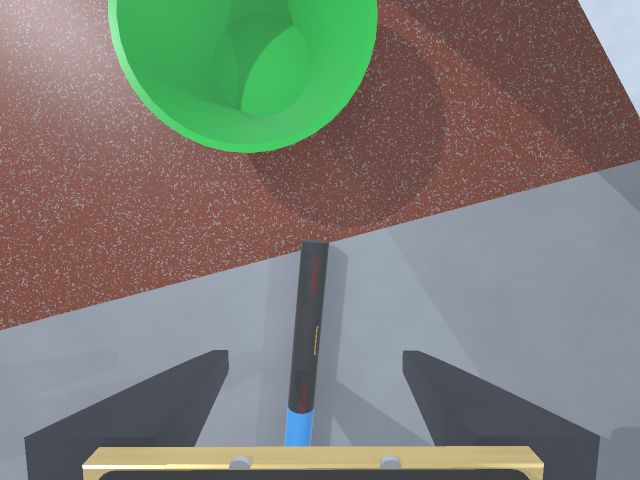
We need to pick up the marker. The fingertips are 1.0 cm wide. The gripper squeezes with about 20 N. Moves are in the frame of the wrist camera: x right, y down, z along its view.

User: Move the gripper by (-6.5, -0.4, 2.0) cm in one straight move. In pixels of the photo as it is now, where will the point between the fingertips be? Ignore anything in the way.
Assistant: (191, 337)

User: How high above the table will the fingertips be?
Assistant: 2.7 cm

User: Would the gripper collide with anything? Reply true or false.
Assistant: false
